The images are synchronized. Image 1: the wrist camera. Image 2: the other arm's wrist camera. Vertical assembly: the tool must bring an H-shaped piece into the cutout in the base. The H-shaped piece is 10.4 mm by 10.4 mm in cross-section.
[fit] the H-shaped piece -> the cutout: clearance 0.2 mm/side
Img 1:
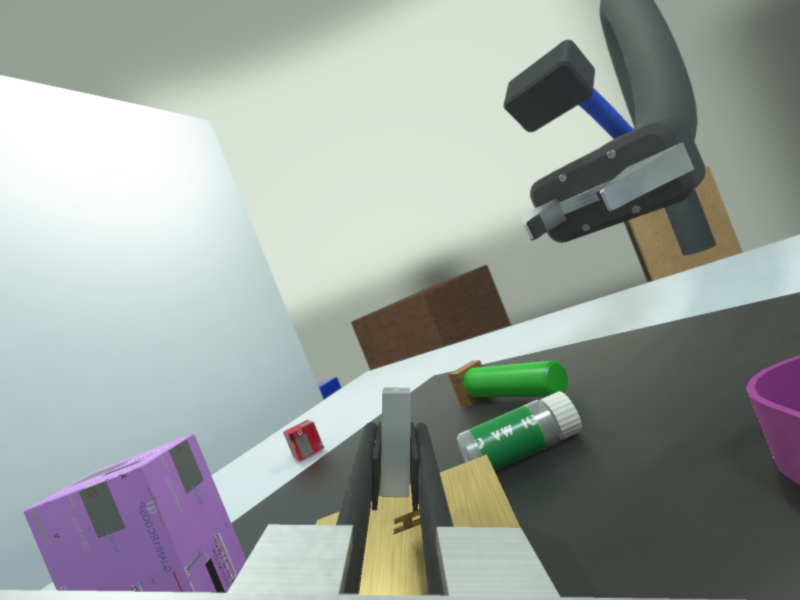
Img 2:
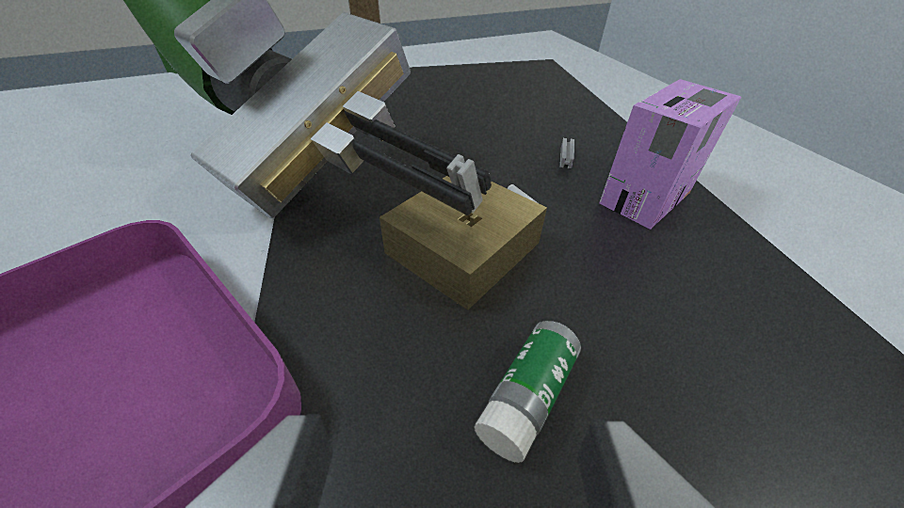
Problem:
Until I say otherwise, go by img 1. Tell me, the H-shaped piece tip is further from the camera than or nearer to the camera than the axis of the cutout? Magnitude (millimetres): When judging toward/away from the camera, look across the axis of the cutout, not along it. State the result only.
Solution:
0.1 mm further
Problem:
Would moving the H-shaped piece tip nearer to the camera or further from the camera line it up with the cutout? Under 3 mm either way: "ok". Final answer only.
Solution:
ok
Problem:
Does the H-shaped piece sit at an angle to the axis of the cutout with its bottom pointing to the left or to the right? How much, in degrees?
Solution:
23° left
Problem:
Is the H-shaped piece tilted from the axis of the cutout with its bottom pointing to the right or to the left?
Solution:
Left
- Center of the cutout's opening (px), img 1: [407, 521]
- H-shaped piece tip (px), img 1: [395, 492]
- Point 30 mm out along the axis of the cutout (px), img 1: [376, 446]
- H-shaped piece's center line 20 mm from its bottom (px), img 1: [395, 437]
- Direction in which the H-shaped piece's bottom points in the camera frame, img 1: [-0.01, 1.00, -0.02]
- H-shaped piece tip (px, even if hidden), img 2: [471, 203]
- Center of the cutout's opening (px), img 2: [470, 218]
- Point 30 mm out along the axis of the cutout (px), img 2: [472, 178]
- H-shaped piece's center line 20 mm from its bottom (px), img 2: [465, 184]
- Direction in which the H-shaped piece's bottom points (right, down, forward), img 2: [0.20, 0.44, 0.88]
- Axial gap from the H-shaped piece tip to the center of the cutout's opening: 11.8 mm
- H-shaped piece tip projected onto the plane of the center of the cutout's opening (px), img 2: [470, 218]
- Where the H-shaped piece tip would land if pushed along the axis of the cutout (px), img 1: [407, 521]
